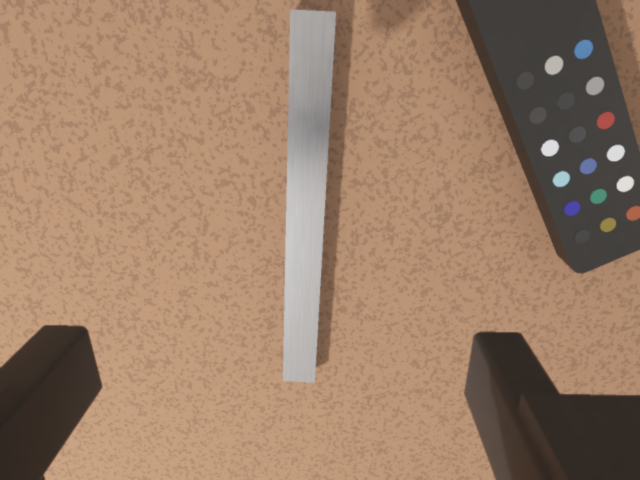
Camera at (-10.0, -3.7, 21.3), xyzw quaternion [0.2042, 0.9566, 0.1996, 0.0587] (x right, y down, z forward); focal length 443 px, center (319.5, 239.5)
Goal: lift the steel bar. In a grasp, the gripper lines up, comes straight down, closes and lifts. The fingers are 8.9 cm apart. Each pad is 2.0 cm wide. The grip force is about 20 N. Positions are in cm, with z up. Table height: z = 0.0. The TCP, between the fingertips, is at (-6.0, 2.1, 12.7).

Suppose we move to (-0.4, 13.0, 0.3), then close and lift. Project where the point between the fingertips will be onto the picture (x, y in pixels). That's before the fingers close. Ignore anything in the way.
(300, 387)

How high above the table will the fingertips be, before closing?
0.3 cm

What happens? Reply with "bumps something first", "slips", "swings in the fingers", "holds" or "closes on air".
closes on air

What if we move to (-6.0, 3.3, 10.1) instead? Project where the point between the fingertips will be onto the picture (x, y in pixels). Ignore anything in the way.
(307, 329)

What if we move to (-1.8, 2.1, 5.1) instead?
(210, 270)

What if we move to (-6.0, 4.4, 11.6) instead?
(321, 391)

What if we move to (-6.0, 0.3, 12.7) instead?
(246, 299)

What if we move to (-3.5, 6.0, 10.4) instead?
(273, 422)

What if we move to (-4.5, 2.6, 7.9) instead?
(264, 292)

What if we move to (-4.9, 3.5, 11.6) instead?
(272, 381)

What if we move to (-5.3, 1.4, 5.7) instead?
(276, 232)
